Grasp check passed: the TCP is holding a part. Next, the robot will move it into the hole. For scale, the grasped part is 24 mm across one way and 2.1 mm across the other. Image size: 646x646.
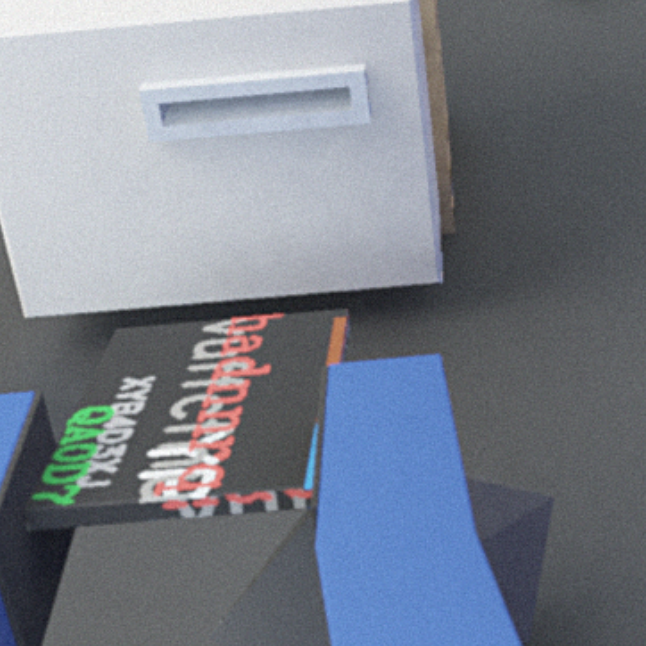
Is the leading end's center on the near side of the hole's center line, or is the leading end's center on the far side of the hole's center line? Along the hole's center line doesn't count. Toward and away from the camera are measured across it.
Far side
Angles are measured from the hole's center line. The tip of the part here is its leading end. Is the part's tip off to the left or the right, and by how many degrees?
The right, 4°
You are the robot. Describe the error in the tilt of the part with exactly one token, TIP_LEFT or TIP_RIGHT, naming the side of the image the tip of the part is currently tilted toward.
TIP_RIGHT
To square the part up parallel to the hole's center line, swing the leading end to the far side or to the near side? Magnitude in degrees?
Near side, 10°
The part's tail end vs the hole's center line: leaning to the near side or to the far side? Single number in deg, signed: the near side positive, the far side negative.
10
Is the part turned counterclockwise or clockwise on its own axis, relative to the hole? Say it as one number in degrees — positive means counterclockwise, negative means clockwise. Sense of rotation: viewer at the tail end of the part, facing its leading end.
1
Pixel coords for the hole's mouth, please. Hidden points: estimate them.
x=255, y=106
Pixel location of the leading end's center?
x=233, y=327
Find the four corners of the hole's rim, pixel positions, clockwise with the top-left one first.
x=157, y=103, x=349, y=86, x=352, y=110, x=162, y=126
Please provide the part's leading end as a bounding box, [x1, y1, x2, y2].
[116, 308, 350, 346]
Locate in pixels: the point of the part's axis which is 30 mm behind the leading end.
x=177, y=494
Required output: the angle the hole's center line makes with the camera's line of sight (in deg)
28°
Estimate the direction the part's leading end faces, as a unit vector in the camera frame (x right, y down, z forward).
[0.01, -0.24, 0.97]
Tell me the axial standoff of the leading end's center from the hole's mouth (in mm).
44.6 mm
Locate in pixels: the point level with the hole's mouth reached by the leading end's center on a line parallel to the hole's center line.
x=270, y=120
